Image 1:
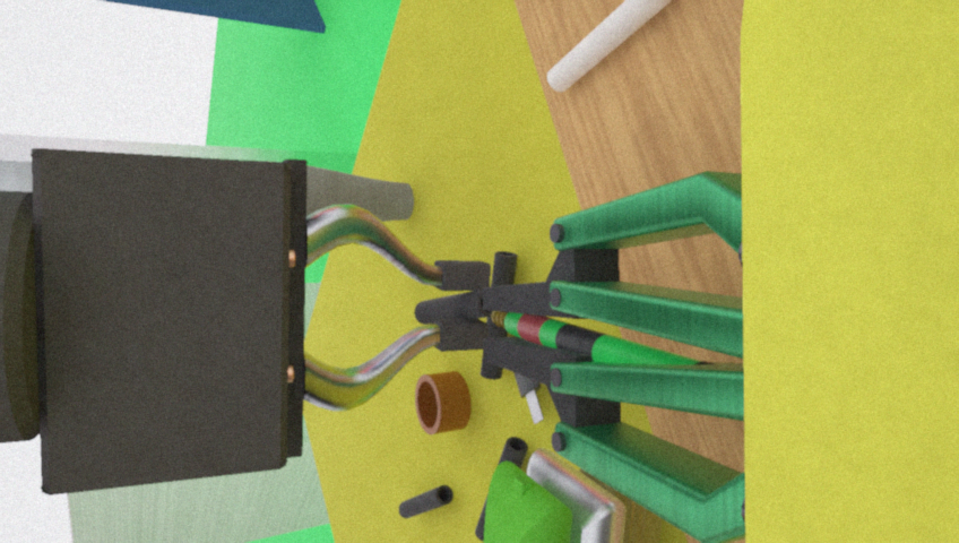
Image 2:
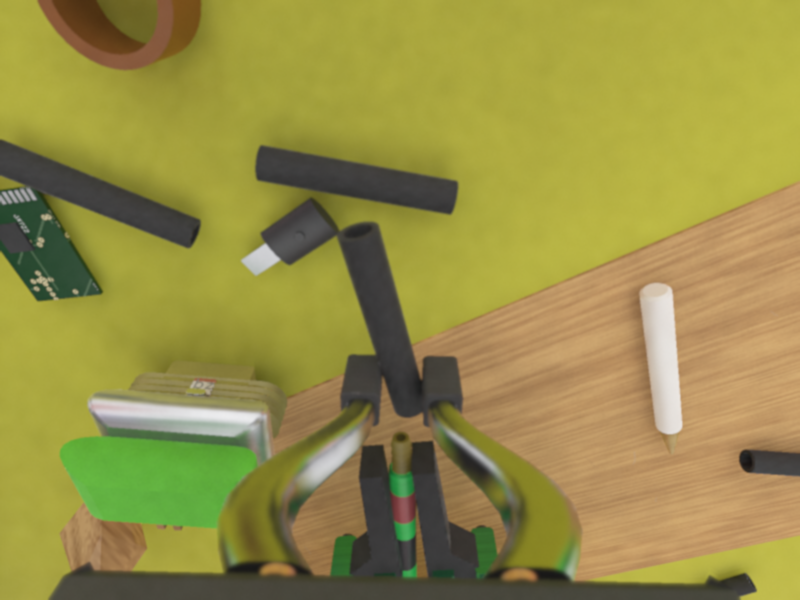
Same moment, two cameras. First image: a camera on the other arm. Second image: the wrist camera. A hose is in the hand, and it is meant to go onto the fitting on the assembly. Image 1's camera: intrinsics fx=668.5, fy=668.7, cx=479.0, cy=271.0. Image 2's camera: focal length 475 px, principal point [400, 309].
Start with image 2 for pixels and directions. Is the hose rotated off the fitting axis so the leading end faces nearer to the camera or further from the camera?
Further

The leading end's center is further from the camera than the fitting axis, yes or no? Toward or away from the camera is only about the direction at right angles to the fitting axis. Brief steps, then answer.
Image 2: leading end at [410, 405], fitting at [400, 437]
Image 1: leading end at [489, 302], fitting at [498, 316]
Let g be the gap along the axis, d the offset away from image 2's camera, and s the offset to the right in image 2
s ≈ 3.0 mm
In image 2 it looks 8.5 mm out along the axis: 0.71 g + 0.71 d - 0.01 s = 8.5
In image 1 it looks 4.1 mm out along the axis: 0.45 g - 0.86 d + 0.26 s = 4.1
Solving: g = 10.4 mm, d = 1.6 mm
Answer: Yes

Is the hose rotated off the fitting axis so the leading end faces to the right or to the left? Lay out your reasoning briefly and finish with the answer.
Leading end at [410, 405]
50 mm back along its center line: [363, 250]
If it were straight, that would be at [406, 239]
The difference has a component of 43.1 px to the left
At about 4.39 px/mm, that's 43.1 / 4.39 = 9.8 mm
Its tail end leans asin(9.8 / 50) = 11° that way, so its leading end points to the right
Answer: Right

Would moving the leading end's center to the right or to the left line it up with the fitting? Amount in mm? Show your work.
Leading end at [410, 405], fitting at [400, 437]
Gap along the axis ≈ 10.5 mm
Pushed straight on, it lands at [411, 433]
Its miss has a component of 10.4 px to the right
Scale that way ≈ 3.42 px/mm
Offset = 10.4 / 3.42 = 3.0 mm
Answer: 3.0 mm left
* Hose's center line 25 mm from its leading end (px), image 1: [457, 307]
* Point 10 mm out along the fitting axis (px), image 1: [485, 311]
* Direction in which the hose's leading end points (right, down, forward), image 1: [0.46, -0.12, -0.88]
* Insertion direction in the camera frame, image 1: [0.40, 0.08, -0.91]
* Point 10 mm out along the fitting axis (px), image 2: [399, 411]
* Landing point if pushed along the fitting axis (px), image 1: [503, 306]

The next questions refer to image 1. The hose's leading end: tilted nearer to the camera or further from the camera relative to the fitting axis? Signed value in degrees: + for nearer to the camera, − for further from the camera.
0

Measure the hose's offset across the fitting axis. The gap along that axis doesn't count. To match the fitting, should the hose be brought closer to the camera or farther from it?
Closer

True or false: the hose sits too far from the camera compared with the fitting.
True
